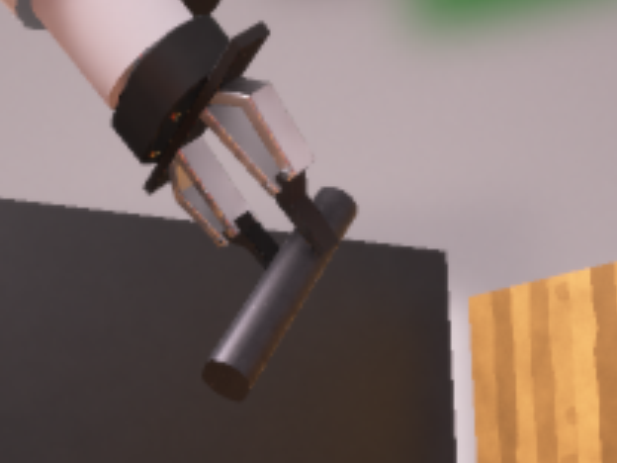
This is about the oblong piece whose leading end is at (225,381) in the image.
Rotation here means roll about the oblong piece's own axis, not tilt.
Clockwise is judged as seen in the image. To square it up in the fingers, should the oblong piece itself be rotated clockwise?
Yes
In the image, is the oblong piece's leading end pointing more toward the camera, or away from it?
Toward
